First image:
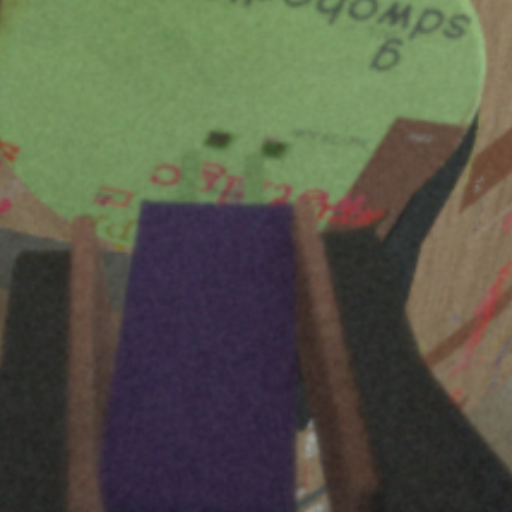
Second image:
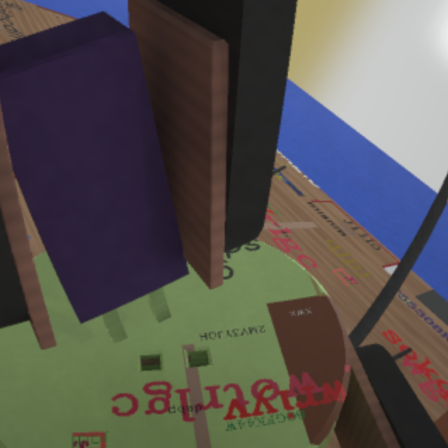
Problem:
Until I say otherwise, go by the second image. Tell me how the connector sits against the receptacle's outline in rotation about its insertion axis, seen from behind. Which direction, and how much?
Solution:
Counterclockwise, 22.0 degrees

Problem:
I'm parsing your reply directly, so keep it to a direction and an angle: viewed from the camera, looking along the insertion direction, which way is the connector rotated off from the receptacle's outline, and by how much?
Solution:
counterclockwise 22.0°

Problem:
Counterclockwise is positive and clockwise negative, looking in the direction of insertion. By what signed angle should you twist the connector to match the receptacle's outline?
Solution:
-22.0°

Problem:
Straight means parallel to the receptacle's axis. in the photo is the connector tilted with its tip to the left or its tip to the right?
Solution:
right

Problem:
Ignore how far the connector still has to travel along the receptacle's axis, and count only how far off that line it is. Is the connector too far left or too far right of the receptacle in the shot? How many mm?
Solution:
Left, 3.2 mm

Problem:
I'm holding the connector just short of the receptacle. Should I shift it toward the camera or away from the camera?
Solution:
I should shift it toward the camera.
